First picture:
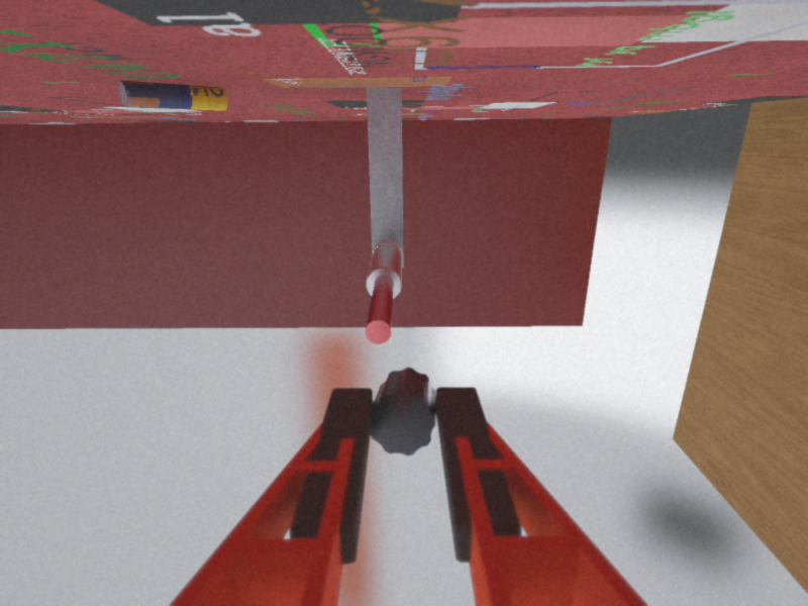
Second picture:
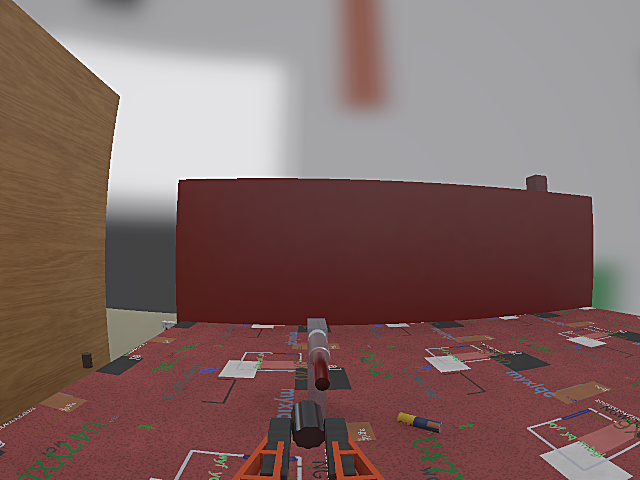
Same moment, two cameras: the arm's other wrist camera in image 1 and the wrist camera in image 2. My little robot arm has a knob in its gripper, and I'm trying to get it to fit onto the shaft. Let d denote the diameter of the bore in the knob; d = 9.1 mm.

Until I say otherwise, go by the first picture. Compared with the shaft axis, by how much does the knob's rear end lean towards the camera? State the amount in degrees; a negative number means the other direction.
13
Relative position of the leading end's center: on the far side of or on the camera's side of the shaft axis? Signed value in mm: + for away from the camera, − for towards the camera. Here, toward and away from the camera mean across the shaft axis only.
0.3
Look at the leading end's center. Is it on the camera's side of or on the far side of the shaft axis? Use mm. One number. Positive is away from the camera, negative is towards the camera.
0.3
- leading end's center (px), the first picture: (407, 394)
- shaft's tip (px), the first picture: (378, 332)
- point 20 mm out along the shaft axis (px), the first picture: (374, 359)
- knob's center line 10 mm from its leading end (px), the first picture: (404, 408)
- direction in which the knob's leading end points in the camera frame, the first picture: [0.07, -0.12, 0.99]
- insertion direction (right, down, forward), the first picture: [-0.01, -0.35, 0.94]
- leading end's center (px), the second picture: (306, 410)
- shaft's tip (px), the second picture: (322, 384)
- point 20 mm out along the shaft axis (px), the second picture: (323, 397)
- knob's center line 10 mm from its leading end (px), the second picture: (307, 424)
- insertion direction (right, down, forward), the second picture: [-0.03, 0.03, 1.00]
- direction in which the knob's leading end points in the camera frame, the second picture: [-0.10, -0.20, 0.97]
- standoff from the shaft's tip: 37.9 mm
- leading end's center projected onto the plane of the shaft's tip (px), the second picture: (306, 382)
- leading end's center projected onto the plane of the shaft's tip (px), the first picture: (405, 334)
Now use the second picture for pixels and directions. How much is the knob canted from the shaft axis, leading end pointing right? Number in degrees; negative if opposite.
-4
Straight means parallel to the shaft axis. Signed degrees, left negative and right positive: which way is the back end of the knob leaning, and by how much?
+4°
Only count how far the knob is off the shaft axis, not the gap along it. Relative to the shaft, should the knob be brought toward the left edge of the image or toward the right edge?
It should be brought toward the right edge.
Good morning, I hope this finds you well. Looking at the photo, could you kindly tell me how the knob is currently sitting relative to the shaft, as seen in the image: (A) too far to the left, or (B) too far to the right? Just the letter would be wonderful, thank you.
A
